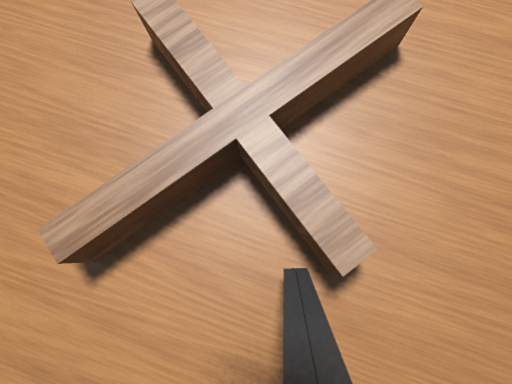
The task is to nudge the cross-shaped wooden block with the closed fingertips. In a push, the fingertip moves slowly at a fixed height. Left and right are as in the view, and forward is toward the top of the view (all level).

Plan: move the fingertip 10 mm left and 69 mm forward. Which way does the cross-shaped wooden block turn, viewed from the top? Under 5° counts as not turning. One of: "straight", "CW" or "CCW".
CCW

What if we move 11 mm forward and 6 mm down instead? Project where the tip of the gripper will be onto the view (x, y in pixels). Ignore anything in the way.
[292, 250]

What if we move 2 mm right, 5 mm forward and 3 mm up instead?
[299, 265]

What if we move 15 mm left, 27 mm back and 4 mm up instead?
[255, 358]
